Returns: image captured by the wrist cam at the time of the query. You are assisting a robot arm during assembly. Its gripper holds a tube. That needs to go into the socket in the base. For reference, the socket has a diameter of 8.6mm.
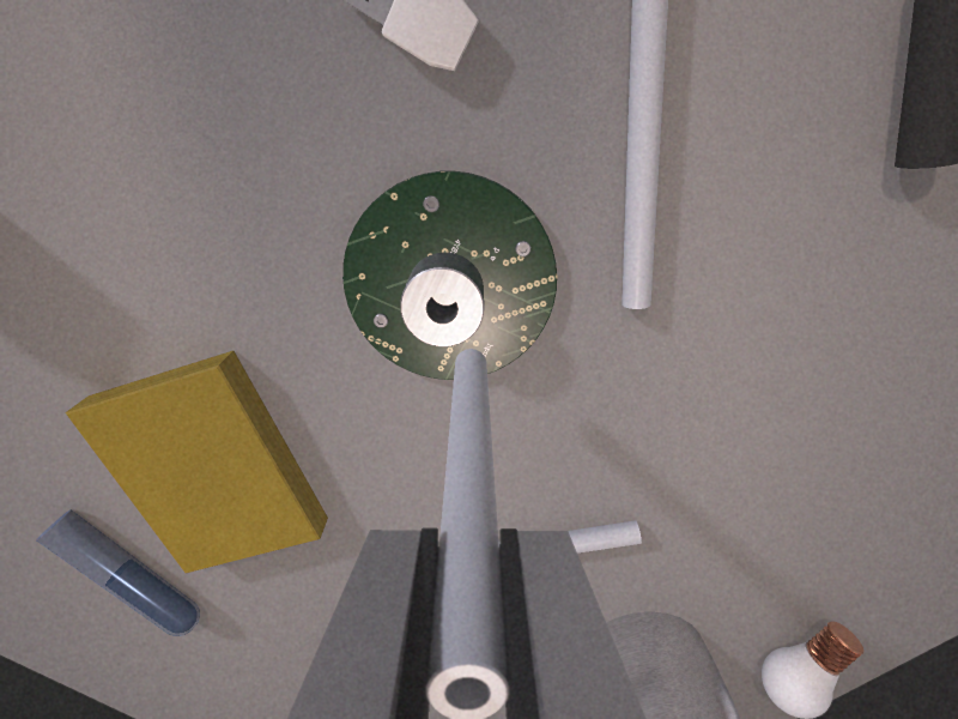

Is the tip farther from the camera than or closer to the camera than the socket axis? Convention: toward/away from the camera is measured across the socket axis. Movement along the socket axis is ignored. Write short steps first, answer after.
Tip at (470, 363), socket at (442, 309)
Gap along the axis ≈ 7.8 mm
Pushed straight in, it lands at (471, 351)
Its miss has a component of 39.0 px farther from the camera
Scale that way ≈ 3.46 px/mm
Offset = 39.0 / 3.46 = 11.3 mm
Answer: farther
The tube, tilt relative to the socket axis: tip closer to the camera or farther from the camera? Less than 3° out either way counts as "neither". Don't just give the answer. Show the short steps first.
If it were straight, the tube would be seen about 25° from end-on
It's seen about 21° from end-on
Its rear end leans 25 - 21 = 4° closer to the camera, so its tip points farther from the camera
Answer: farther
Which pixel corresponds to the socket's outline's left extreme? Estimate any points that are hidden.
(425, 307)
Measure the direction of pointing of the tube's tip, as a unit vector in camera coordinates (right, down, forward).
[-0.01, -0.35, 0.94]
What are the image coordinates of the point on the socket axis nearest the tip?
(440, 319)
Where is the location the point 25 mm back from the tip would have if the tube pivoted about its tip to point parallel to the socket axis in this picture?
(469, 413)
